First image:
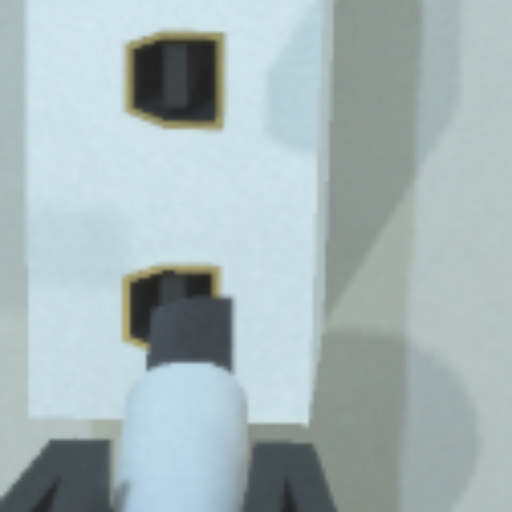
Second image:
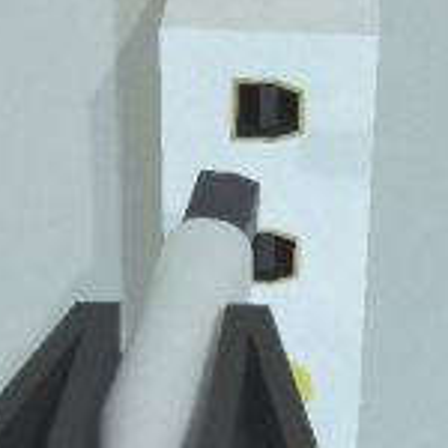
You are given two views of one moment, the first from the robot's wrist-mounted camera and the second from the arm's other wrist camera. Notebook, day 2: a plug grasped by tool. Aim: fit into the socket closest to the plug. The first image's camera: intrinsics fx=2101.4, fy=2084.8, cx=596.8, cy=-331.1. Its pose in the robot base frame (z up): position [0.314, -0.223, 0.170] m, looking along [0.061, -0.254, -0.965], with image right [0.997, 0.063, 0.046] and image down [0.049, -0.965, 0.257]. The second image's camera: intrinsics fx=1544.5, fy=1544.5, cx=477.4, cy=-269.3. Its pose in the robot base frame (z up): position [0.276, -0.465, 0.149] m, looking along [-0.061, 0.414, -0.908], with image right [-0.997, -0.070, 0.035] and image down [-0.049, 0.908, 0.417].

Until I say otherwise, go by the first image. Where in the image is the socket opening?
(171, 310)

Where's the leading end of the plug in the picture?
(193, 332)

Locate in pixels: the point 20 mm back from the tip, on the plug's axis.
(181, 485)

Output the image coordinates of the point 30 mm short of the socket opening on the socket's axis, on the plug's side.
(117, 509)

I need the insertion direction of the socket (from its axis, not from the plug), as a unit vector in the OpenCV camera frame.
[-0.05, -0.26, 0.97]

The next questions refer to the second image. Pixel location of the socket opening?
(267, 111)

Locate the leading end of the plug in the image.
(230, 198)

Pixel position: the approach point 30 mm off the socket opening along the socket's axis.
(243, 284)

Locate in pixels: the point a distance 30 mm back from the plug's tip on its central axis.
(173, 375)

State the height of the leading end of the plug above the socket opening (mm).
11.0 mm

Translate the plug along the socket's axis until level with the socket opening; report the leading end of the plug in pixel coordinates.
(239, 139)

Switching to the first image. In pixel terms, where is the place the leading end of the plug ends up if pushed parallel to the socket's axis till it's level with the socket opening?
(209, 268)

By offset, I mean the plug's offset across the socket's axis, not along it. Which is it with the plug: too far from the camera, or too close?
Too close to the camera, 5.4 mm.

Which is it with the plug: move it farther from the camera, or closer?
Move it farther from the camera, 5.4 mm.

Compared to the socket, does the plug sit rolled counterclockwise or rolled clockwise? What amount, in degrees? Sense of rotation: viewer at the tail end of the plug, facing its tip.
Counterclockwise, 1°

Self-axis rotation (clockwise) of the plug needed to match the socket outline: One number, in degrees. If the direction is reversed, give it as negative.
1

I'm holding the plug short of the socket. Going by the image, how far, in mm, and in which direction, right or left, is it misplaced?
2.5 mm, right

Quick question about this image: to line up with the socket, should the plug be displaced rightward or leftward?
It should be displaced leftward.

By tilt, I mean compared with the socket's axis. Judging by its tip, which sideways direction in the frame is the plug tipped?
Left

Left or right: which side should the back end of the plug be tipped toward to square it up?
Left

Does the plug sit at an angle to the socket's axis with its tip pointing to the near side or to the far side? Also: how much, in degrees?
Near side, 4°

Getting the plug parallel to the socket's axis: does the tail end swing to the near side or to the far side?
Near side

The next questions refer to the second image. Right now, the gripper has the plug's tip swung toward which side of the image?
Right

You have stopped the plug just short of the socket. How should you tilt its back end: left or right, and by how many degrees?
Right, 6°
